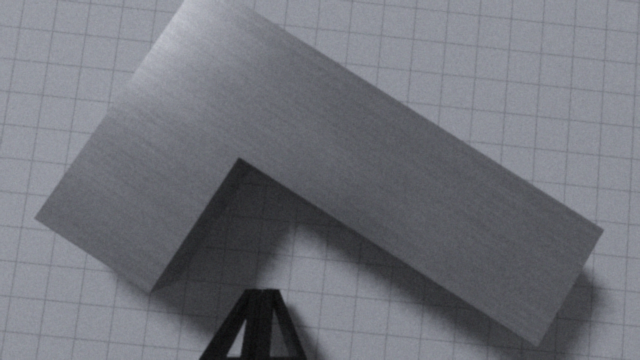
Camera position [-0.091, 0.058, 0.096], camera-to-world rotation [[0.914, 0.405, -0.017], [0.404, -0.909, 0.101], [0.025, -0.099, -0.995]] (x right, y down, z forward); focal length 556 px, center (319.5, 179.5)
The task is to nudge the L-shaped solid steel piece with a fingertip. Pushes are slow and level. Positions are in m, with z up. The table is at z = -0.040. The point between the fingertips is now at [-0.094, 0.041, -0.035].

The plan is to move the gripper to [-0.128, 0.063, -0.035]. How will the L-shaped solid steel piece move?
It slides, and turns clockwise by about 20° (seen from above).

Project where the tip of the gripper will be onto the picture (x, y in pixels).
[173, 153]
